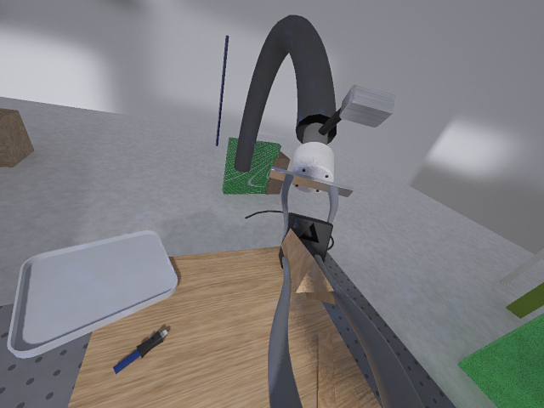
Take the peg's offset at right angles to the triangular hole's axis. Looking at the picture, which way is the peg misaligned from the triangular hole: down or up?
Down
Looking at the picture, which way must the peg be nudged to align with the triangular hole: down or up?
Up
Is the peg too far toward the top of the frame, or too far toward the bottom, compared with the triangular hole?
Too far toward the bottom
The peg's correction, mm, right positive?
23 mm
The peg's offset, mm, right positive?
-23 mm
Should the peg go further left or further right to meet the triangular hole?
right
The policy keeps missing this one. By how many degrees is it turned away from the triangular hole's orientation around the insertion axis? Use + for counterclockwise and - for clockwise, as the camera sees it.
16°
